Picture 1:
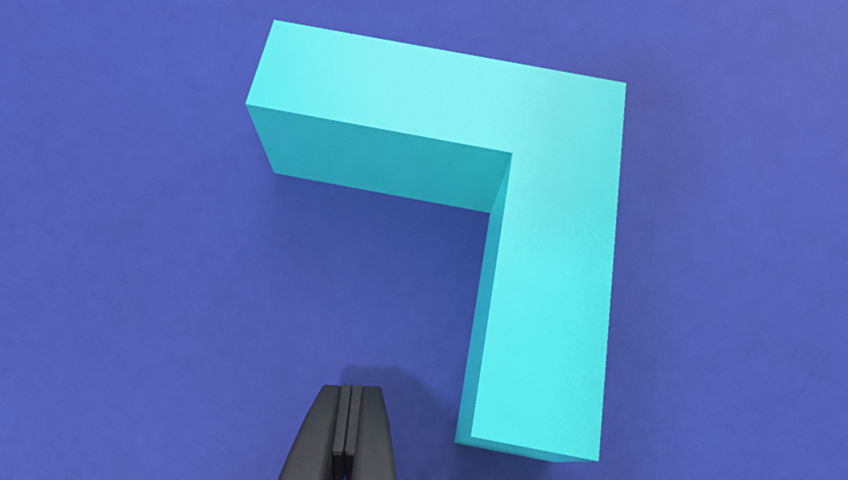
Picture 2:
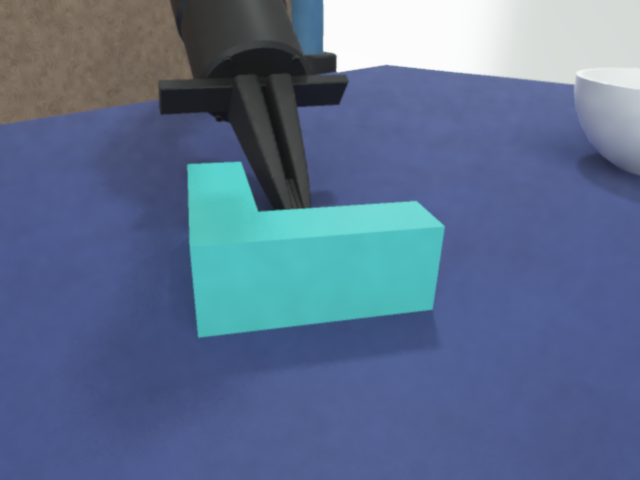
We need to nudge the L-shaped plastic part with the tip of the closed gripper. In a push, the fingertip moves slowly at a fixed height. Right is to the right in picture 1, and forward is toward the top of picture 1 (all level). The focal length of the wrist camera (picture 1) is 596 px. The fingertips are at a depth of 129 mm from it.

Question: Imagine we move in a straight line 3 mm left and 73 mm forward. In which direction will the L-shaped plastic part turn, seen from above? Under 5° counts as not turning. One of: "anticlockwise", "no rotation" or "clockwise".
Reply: clockwise
